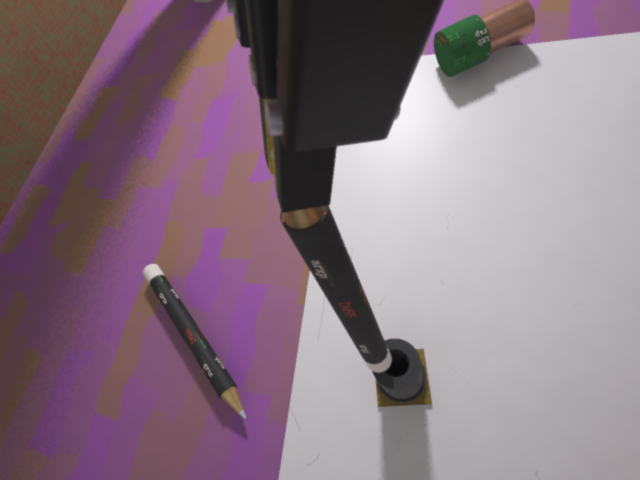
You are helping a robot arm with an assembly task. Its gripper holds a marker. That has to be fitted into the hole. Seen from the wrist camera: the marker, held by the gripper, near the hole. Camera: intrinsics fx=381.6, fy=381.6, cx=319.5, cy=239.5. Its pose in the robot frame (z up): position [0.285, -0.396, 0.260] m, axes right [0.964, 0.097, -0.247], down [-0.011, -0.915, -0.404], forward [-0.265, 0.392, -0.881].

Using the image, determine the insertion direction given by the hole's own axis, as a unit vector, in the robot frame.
[0.01, -0.07, -1.00]

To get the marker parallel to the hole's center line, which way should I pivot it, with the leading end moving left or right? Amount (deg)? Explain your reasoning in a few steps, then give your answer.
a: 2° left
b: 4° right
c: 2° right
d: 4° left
Leading end at [378, 359]
50 mm back along its center line: [359, 322]
If it were straight, that would be at [364, 335]
The difference has a component of 3.8 px left
At about 2.4 px/mm, that's 3.8 / 2.4 = 1.6 mm
Its rear end leans asin(1.6 / 50) = 2° that way, so its leading end points right
Answer: a

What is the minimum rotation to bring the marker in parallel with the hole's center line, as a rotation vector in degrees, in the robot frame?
[6, 3, 0]

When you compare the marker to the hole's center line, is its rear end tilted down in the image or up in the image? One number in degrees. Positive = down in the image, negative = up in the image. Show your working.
Leading end at [378, 359]
50 mm back along its center line: [359, 322]
If it were straight, that would be at [364, 335]
The difference has a component of 13.2 px up in the image
At about 2.39 px/mm, that's 13.2 / 2.39 = 5.5 mm
Its rear end leans asin(5.5 / 50) = 6° that way, so its leading end points down in the image
Answer: -6

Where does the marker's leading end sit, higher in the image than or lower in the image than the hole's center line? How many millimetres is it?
Higher, 0.7 mm
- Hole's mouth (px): [395, 363]
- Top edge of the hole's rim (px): [394, 349]
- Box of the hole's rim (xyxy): [382, 349, 408, 376]
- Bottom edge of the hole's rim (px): [396, 376]
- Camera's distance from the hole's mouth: 21.6 cm

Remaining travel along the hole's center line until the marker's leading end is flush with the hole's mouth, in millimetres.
Can't tell exactly from nearly end-on: probably 3 to 26 mm. A look from the side would settle it.
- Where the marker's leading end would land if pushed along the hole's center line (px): [380, 362]
